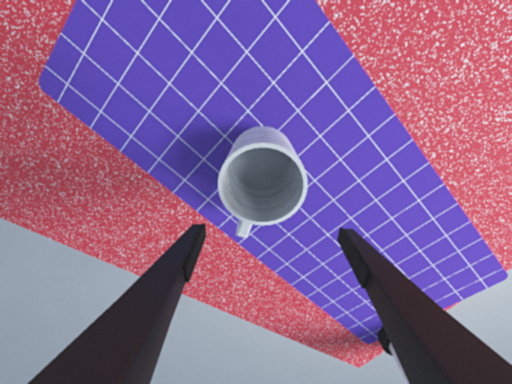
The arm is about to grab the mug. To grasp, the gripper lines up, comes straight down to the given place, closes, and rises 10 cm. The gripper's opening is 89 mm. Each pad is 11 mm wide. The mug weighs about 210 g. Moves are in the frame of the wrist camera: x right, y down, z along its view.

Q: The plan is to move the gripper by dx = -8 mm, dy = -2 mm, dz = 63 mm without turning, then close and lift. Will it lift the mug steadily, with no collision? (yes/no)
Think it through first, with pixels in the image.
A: Open fingertips: [213, 216] and [304, 219]
Their height above the table: 78 mm
Way in: clear.
The fingers overlap it by 10 mm from their tips.
They meet a corner or a slope.
That's too steep for friction to hold.
Answer: no

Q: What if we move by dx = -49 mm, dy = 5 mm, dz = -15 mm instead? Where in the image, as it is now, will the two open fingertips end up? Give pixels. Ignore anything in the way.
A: [120, 242] and [266, 246]

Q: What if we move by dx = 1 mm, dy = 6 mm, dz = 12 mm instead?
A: [211, 234] and [333, 237]
